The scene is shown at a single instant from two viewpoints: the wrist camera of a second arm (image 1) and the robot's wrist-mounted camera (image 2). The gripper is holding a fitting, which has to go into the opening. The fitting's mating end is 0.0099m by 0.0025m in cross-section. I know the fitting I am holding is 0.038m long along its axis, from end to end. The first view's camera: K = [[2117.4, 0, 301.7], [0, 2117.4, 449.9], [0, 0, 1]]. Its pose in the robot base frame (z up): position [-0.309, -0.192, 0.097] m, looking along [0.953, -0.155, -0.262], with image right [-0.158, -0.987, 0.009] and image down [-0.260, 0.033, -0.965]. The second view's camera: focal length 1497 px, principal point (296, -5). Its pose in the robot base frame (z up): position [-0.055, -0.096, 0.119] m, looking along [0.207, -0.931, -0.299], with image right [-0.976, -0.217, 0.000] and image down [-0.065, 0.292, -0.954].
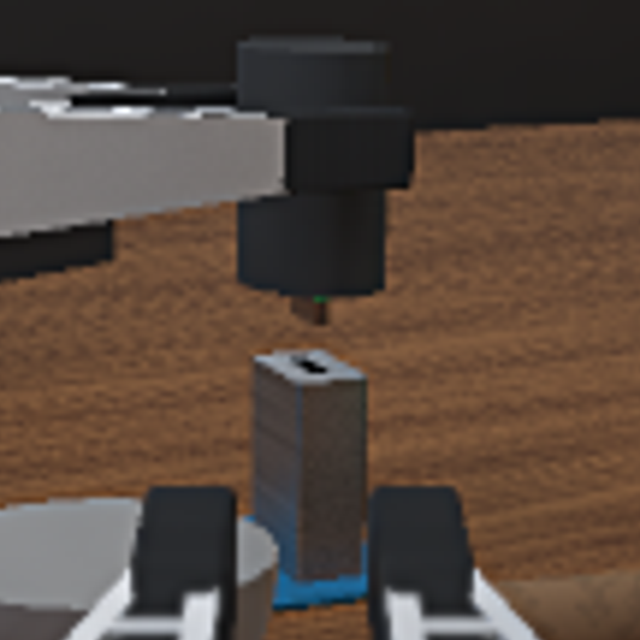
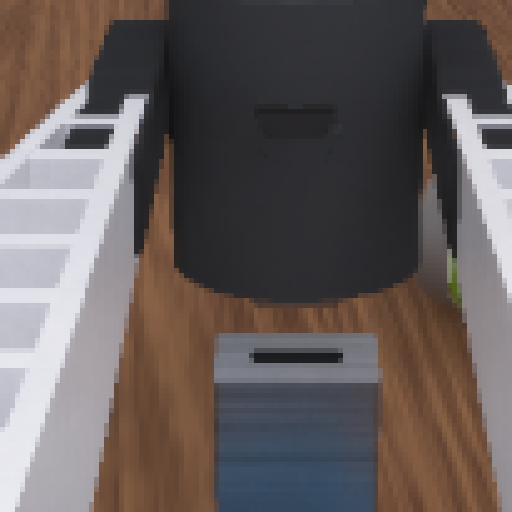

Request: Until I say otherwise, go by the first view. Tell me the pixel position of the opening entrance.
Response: (309, 366)
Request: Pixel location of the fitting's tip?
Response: (310, 319)
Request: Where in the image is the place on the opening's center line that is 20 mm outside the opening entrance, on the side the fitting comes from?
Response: (311, 224)
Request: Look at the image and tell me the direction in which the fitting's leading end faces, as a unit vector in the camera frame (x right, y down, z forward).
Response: [-0.01, 0.97, 0.26]
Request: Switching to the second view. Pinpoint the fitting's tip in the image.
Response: (296, 303)
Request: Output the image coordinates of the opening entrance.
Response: (296, 356)
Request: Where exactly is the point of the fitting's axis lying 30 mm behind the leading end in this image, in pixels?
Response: (296, 45)
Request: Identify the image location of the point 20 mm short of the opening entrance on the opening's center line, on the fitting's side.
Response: (296, 192)
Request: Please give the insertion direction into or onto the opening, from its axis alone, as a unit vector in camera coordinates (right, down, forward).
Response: [0.00, 0.95, 0.30]
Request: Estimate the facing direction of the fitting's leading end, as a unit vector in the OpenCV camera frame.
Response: [0.00, 0.95, 0.30]
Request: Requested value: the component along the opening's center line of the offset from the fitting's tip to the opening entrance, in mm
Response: 6.6 mm
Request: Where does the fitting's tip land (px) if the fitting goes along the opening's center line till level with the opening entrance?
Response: (296, 356)
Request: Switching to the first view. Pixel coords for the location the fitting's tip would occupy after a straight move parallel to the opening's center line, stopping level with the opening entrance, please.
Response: (309, 366)
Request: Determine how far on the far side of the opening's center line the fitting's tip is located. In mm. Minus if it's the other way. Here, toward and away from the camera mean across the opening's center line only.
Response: 0.0
